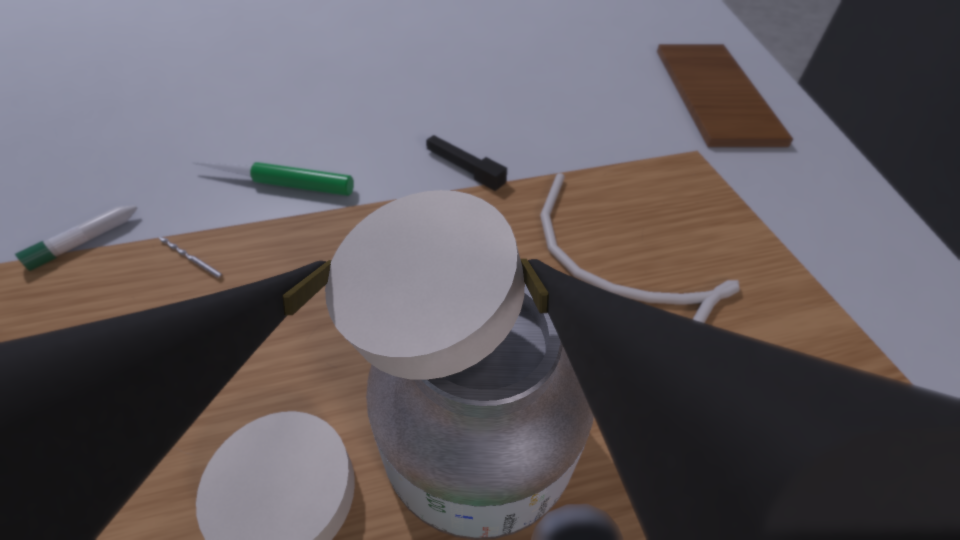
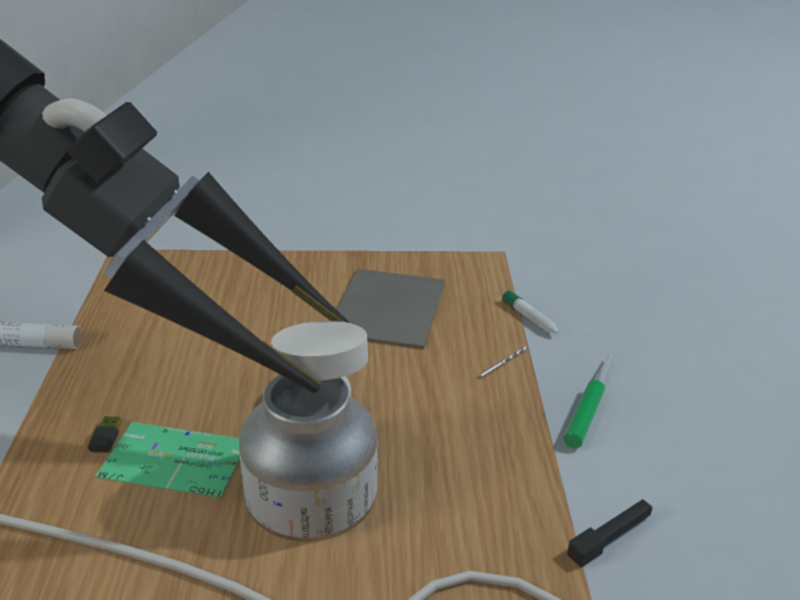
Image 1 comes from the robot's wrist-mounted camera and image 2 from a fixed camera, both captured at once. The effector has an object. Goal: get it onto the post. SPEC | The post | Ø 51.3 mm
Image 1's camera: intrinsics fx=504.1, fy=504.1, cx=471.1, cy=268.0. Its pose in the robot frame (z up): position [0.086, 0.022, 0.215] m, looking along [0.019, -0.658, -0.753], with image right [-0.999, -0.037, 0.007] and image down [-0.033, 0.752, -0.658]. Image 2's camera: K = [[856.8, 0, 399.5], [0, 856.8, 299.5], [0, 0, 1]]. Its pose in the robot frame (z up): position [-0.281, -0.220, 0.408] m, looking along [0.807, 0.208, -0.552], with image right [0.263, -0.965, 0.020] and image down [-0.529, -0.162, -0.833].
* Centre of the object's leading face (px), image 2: x=320, y=361

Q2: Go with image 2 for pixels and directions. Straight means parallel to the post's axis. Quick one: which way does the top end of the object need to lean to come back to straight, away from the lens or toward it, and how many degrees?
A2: Toward the lens, 15°

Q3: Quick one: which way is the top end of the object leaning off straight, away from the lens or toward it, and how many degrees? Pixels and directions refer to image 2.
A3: Away from the lens, 15°
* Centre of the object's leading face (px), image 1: x=433, y=292
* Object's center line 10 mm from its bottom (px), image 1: x=423, y=275
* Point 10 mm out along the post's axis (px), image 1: x=483, y=311

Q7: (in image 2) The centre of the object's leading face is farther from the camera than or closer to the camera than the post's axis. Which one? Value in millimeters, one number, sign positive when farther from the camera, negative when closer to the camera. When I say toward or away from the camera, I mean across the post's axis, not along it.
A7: +13.0

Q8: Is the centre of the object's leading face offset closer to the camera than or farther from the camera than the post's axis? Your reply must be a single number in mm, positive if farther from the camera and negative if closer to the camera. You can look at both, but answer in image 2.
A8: +13.0

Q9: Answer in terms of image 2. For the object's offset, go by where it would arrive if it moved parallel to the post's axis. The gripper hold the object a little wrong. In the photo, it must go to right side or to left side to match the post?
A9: Left side
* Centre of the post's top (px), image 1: x=483, y=330
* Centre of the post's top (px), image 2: x=306, y=393
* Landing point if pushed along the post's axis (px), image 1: x=435, y=317
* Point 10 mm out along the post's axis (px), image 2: x=305, y=380
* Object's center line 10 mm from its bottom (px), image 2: x=319, y=345
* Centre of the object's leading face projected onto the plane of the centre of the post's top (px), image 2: x=321, y=378
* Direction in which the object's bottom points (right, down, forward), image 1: [0.22, 0.56, 0.80]
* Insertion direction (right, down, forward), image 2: [-0.02, 0.83, 0.55]

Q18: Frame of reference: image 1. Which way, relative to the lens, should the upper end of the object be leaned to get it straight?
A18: Away from the lens

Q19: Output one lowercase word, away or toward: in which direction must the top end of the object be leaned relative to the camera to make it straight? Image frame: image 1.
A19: away
